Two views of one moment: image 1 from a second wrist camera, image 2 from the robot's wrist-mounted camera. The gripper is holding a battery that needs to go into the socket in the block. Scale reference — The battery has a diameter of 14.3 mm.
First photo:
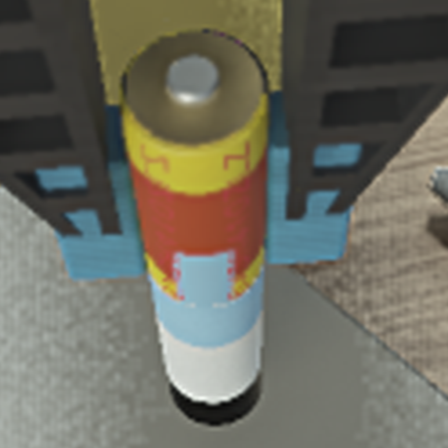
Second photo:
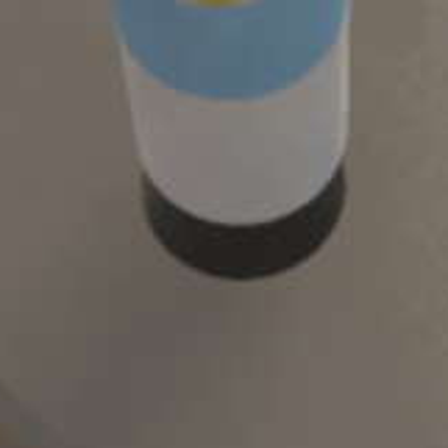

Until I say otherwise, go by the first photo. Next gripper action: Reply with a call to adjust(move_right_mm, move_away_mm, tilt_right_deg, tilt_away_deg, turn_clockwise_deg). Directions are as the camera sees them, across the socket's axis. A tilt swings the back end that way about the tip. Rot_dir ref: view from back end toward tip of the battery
adjust(0.2, 0.1, 0, 0, 0)
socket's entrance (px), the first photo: (215, 382)
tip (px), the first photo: (212, 359)
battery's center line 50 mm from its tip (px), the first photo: (193, 87)
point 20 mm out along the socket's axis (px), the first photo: (210, 310)
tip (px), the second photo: (241, 131)
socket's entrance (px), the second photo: (243, 186)
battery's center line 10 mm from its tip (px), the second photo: (234, 46)
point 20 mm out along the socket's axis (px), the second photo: (230, 22)
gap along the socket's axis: 7.3 mm
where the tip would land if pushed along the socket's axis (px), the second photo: (245, 185)
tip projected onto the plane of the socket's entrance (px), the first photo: (214, 383)
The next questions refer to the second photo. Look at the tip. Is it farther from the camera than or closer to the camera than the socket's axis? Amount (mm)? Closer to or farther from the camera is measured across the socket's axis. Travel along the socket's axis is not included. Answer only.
farther, 0.1 mm
